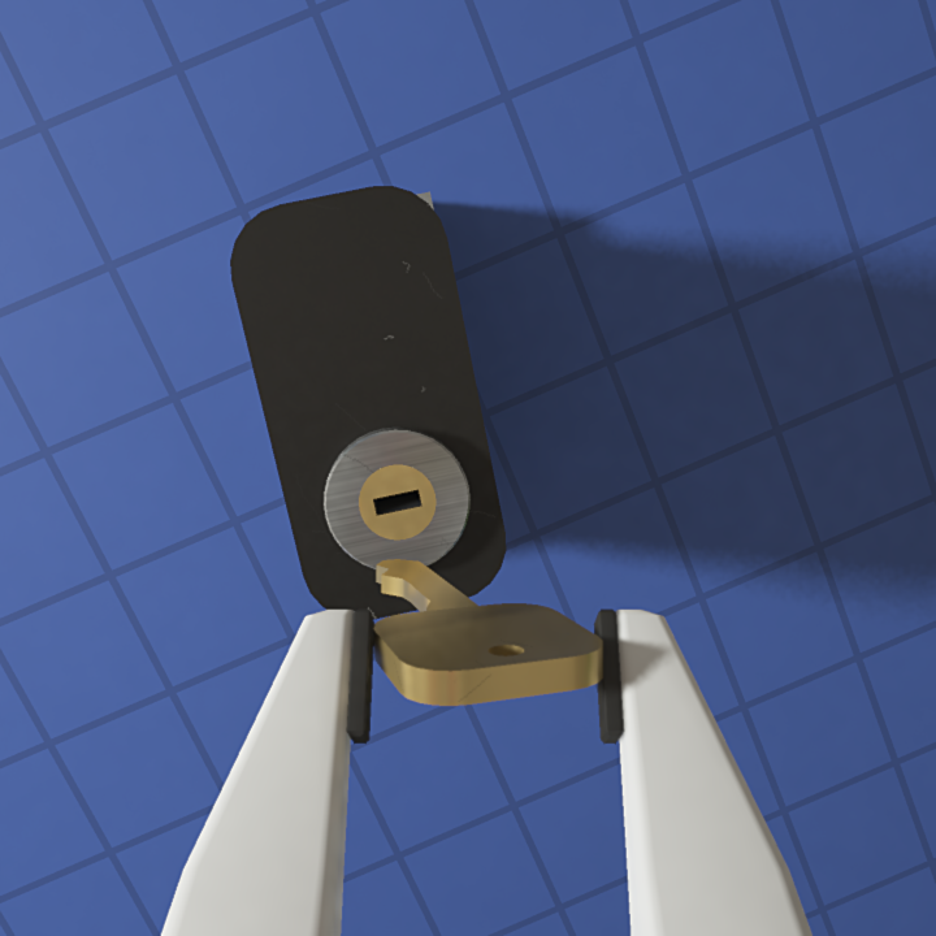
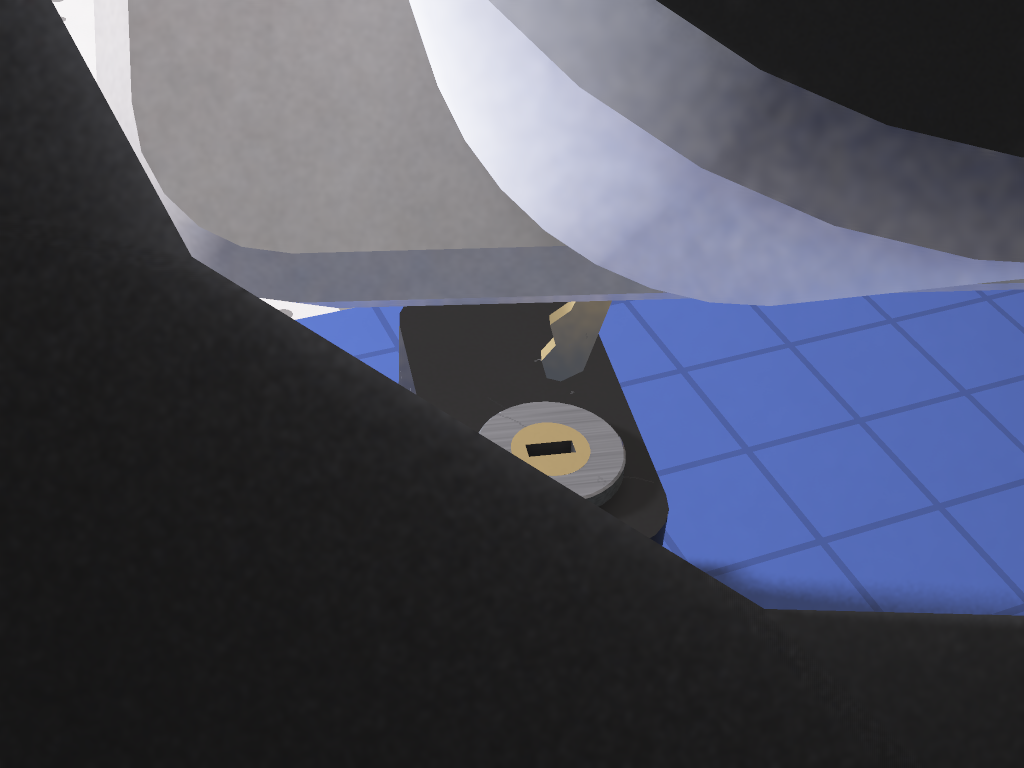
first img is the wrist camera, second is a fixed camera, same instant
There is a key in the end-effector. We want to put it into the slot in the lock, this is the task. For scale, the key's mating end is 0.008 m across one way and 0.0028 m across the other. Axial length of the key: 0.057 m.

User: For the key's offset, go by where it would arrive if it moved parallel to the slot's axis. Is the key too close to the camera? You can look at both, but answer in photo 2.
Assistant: Yes.

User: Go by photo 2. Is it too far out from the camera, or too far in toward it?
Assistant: Too far in toward the camera, 6 mm.

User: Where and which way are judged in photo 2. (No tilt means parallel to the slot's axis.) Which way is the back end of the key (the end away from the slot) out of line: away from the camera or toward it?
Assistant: Away from the camera

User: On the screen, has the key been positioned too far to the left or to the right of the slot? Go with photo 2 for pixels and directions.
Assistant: It has been positioned too far to the left.

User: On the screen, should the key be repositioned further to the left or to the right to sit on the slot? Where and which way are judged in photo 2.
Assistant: It should be repositioned further to the right.

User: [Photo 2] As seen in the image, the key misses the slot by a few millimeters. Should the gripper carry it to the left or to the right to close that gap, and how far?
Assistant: To the right, 1 mm

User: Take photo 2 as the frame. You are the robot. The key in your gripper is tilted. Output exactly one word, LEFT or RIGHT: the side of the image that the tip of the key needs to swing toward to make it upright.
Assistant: RIGHT

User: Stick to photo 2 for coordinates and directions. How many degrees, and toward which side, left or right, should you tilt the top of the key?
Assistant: 14 degrees, left

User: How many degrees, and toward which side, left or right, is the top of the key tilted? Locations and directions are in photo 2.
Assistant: 14 degrees, right

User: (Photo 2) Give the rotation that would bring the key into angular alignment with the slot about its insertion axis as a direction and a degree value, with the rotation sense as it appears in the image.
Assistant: anticlockwise 11 deg

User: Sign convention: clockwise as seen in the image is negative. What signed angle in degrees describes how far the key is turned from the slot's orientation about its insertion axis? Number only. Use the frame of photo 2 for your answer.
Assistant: -11
